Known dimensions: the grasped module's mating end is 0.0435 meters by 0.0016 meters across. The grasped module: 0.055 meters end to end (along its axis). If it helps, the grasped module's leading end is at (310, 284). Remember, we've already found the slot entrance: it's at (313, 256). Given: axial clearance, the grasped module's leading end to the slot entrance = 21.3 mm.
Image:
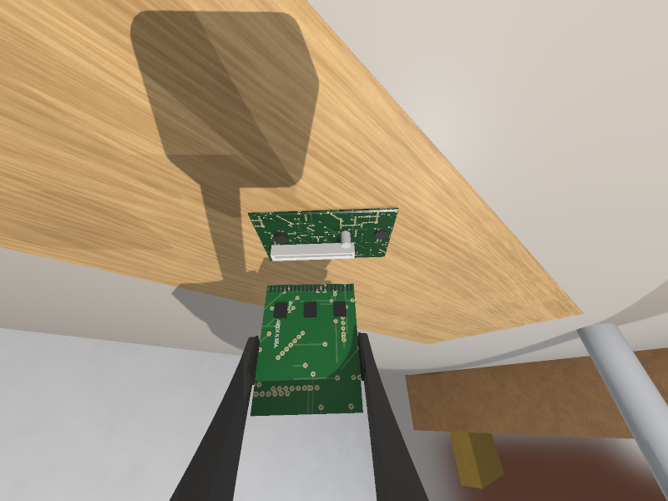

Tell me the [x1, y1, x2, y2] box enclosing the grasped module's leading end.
[267, 283, 353, 286]

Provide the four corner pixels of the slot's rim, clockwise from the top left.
(274, 257), (351, 254), (351, 256), (275, 259)

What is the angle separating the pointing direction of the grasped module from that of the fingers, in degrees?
19

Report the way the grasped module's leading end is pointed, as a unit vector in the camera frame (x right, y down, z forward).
[-0.02, -0.84, 0.53]

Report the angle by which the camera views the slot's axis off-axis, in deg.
59

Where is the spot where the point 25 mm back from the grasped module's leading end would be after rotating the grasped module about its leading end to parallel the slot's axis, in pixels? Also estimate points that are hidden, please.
(309, 335)

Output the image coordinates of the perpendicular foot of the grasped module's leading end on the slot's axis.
(312, 291)

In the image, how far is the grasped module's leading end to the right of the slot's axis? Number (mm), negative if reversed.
-1

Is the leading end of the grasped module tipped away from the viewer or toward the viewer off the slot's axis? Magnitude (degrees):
0 degrees

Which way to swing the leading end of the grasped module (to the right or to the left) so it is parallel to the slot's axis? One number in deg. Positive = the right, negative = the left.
0

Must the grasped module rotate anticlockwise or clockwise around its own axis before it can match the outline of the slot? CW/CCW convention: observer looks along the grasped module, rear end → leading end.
anticlockwise

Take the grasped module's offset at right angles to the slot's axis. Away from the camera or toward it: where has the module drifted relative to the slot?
Toward it

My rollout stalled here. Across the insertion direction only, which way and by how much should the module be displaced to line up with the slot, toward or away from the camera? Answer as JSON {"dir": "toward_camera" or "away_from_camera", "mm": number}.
{"dir": "away_from_camera", "mm": 8}
